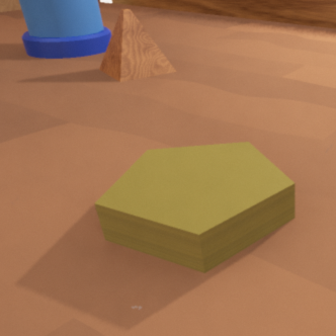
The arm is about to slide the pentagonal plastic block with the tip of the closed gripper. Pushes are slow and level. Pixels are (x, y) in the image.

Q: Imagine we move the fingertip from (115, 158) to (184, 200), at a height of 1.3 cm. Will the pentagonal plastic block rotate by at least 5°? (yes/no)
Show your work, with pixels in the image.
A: In the image, it goes mostly right.
The center of mass is at (201, 195). Projected to the push's height, it's at (200, 188).
The push's line passes below the center of mass.
Pushing right, below the center of mass, turns it counterclockwise.
Answer: yes
